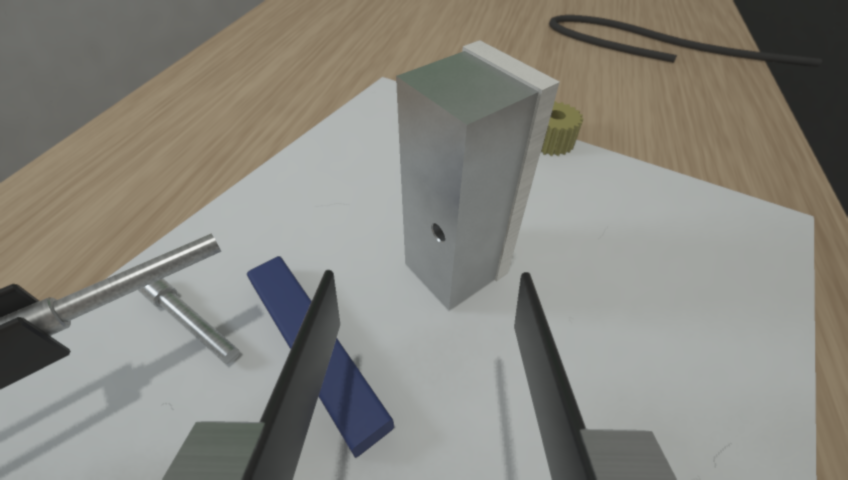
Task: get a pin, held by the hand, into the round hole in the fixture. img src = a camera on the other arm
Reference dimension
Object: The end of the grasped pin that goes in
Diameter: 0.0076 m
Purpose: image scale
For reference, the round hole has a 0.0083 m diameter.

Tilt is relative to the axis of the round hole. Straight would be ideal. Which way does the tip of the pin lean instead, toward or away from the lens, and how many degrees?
Away from the lens, 2°
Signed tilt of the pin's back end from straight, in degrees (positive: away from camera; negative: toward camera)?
-2°
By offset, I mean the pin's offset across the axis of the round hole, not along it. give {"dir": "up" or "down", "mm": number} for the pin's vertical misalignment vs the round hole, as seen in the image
{"dir": "up", "mm": 35.9}
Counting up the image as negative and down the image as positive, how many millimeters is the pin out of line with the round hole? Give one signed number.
-35.9 mm
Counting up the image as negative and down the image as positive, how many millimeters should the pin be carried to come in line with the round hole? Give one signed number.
+35.9 mm
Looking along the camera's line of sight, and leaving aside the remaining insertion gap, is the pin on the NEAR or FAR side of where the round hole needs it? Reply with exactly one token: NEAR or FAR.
FAR
